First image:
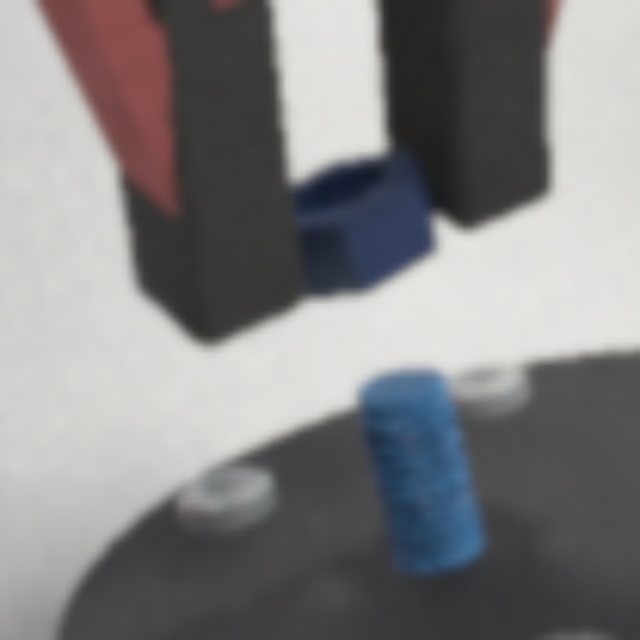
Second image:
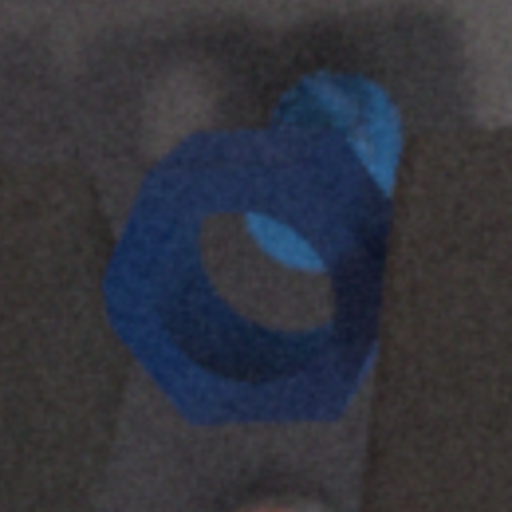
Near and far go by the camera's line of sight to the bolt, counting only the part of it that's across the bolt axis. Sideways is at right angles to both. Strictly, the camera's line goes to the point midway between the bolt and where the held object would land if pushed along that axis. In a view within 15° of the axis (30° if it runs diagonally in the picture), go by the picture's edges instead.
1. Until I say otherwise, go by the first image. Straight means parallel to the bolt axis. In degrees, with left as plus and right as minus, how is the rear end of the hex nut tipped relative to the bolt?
+8°
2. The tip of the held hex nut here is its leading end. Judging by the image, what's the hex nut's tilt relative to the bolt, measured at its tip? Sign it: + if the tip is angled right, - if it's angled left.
8°
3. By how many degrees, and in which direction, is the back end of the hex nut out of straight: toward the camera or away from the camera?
5°, toward the camera
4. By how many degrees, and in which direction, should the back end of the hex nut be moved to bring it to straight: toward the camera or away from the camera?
5°, away from the camera
